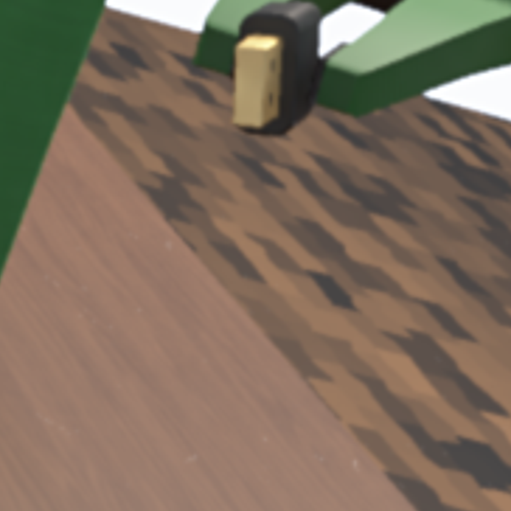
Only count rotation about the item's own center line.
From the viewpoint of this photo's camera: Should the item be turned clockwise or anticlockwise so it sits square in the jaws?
clockwise

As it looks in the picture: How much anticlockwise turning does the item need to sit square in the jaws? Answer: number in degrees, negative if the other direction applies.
-13

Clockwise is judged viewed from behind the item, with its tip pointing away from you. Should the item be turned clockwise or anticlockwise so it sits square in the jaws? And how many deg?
anticlockwise, 13°

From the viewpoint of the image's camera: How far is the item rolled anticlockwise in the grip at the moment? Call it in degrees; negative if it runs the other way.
+13
